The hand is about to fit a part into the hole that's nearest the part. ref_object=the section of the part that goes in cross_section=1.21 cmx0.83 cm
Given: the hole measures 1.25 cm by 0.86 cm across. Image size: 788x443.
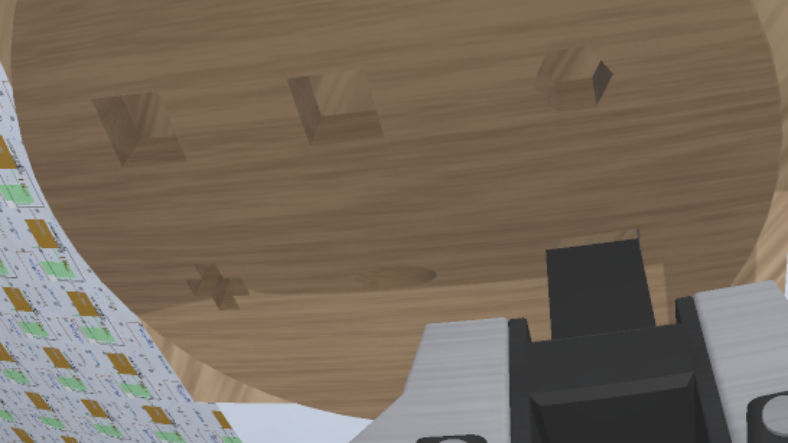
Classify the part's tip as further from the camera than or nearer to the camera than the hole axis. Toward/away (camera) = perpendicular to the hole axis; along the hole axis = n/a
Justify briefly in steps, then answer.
Tip at (594, 266), hole at (598, 255)
Gap along the axis ≈ 7.4 mm
Pushed straight in, it lands at (590, 229)
Its miss has a component of 26.6 px nearer to the camera
Scale that way ≈ 5.03 px/mm
Offset = 26.6 / 5.03 = 5.3 mm
So: nearer
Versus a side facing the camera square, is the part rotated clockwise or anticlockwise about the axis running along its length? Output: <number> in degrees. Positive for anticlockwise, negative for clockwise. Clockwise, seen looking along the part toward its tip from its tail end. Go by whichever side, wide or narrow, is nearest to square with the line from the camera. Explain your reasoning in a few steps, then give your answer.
Across its tip, its midline runs from (549, 272) to (639, 260)
Square to the camera, that would run from (549, 272) to (639, 260)
So it's rolled about 0°
So: 0
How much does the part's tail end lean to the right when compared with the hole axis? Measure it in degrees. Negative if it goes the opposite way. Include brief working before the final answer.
Tip at (594, 266)
20 mm back along its center line: (611, 384)
If it were straight, that would be at (609, 386)
The difference has a component of 1.8 px to the right
At about 8.79 px/mm, that's 1.8 / 8.79 = 0.2 mm
Its tail end leans asin(0.2 / 20) = 1° that way, so its tip points to the left
So: 1
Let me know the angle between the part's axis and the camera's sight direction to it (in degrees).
44°
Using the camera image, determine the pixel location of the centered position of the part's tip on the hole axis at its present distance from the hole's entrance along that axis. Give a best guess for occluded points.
(603, 292)
